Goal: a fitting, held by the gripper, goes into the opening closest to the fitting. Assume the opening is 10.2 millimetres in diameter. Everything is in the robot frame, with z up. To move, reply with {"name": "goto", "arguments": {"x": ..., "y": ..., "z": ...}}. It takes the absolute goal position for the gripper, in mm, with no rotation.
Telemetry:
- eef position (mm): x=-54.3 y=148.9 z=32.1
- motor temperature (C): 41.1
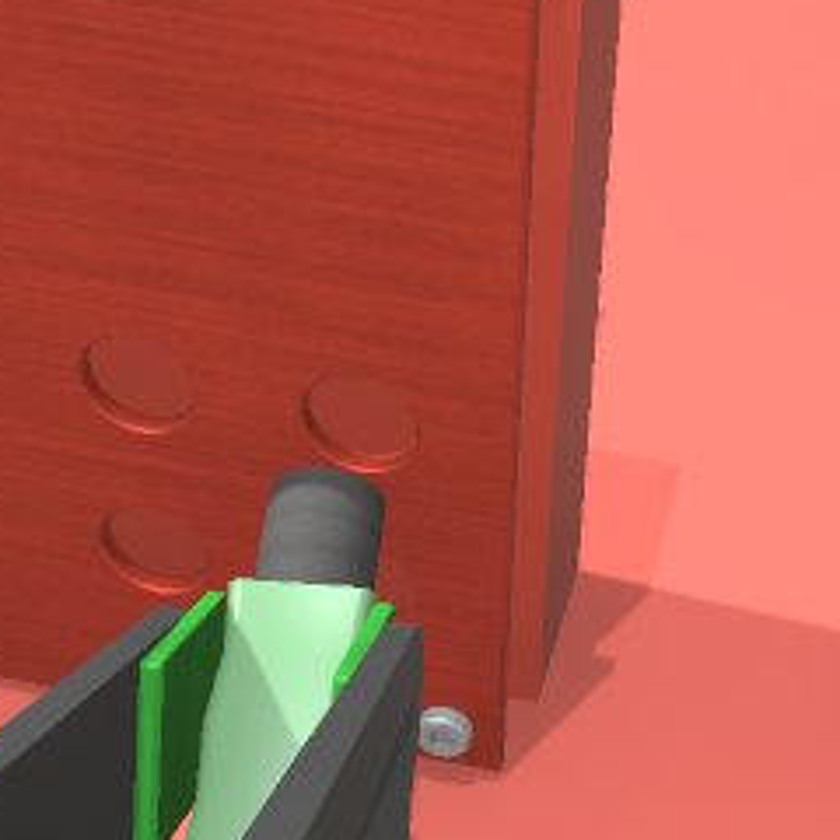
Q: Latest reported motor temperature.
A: 41.1 C
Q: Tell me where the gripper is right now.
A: x=-54.3 y=148.9 z=32.1
